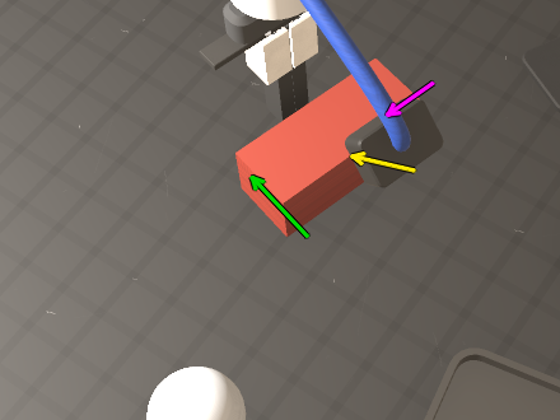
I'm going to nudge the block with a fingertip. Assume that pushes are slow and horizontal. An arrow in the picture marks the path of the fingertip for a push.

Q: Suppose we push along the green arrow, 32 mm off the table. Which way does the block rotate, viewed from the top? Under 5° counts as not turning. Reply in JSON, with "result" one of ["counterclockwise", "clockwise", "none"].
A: {"result": "clockwise"}
